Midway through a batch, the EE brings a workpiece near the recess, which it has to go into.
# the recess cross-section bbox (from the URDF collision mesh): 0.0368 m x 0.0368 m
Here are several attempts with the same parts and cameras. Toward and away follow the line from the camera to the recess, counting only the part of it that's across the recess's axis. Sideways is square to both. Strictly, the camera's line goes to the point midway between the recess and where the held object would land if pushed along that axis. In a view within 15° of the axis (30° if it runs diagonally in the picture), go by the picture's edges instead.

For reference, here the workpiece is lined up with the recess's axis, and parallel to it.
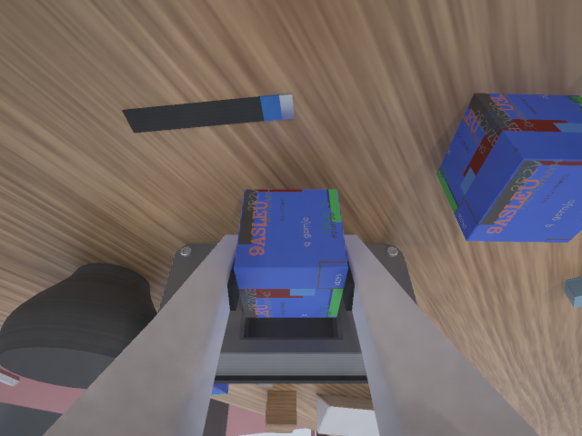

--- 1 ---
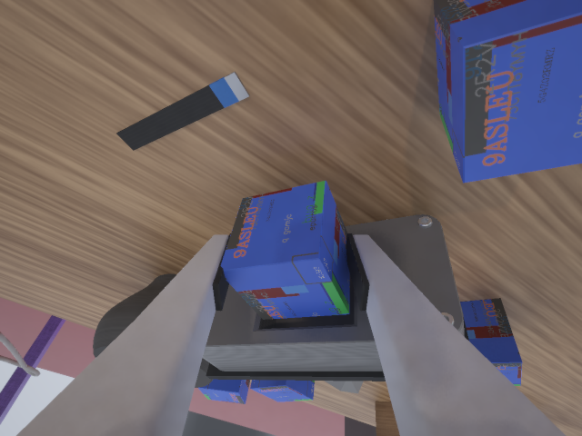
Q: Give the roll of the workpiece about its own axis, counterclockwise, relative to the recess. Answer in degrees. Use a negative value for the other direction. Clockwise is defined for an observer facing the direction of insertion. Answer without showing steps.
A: 0

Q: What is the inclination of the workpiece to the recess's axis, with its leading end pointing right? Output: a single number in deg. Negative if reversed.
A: 0

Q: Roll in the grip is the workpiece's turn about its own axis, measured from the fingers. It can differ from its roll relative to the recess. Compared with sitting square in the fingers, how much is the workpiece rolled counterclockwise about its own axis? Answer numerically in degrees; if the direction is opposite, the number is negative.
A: -8

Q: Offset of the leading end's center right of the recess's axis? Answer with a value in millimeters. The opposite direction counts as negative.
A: 1.0

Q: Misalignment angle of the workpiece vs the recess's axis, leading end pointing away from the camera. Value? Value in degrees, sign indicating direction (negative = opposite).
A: 0
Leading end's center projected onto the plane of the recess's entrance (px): (310, 280)
